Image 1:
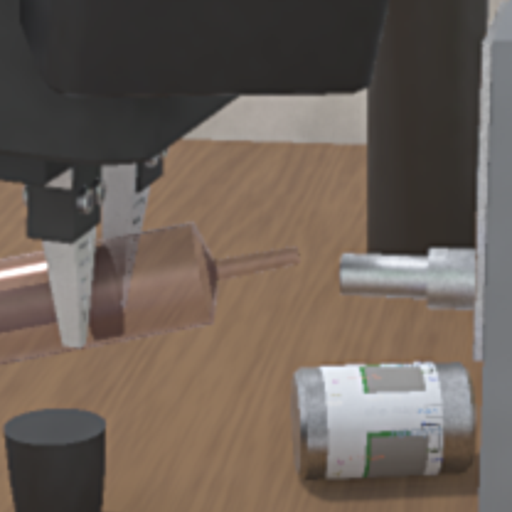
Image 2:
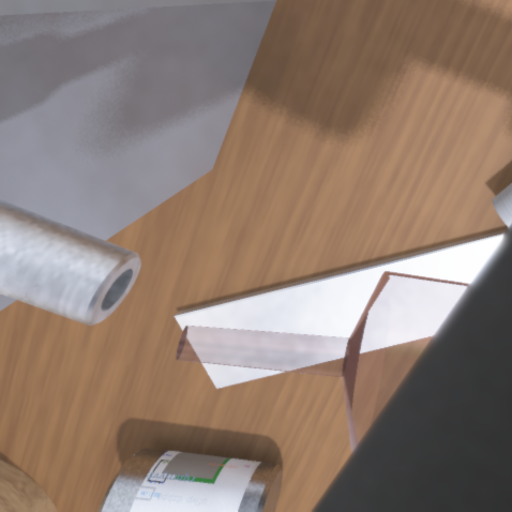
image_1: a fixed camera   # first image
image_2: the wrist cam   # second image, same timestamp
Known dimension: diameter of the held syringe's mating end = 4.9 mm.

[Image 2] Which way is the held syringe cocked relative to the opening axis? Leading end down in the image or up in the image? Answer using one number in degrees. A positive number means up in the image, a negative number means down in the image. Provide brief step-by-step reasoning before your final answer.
Leading end at [182, 342]
20 mm back along its center line: [356, 358]
If it were straight, that would be at [343, 401]
The difference has a component of 45.3 px up in the image
At about 8.61 px/mm, that's 45.3 / 8.61 = 5.3 mm
Its back end leans asin(5.3 / 20) = 15° that way, so its leading end points down in the image
Answer: -15
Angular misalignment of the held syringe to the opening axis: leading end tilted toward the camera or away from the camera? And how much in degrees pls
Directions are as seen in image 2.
1 deg toward
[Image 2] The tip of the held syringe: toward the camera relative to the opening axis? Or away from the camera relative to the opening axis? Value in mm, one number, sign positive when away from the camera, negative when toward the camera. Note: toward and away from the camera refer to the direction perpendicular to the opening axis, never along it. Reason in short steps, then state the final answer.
Image 2: leading end at [182, 342], opening at [117, 289]
Image 1: leading end at [298, 254], opening at [341, 274]
Let g be the gap along the axis, d the offset away from image 2's camera, and s the offset downward in image 2
s ≈ 2.9 mm
In image 2 it looks 8.6 mm out along the axis: 0.96 g + 0.28 d - 0.01 s = 8.6
In image 1 it looks -3.9 mm across the axis (down is positive): 0.5 d - 0.86 s = -3.9
Solving: g = 9.8 mm, d = -2.8 mm
Answer: -2.8
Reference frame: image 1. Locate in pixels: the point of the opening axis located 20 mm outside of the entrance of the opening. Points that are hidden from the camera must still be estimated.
[253, 270]
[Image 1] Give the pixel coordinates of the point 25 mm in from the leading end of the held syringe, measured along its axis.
[188, 275]
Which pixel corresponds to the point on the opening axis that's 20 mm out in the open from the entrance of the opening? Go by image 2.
[279, 351]
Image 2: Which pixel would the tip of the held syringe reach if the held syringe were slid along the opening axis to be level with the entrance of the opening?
[93, 310]
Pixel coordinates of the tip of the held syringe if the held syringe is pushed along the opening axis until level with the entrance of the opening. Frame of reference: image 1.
[342, 256]
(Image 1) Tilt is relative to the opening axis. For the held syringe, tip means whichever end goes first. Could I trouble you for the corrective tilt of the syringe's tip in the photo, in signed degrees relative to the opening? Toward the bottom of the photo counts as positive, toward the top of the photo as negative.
+13°
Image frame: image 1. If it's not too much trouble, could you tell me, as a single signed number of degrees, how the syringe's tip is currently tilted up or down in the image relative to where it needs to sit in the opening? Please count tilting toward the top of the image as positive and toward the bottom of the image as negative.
+13°
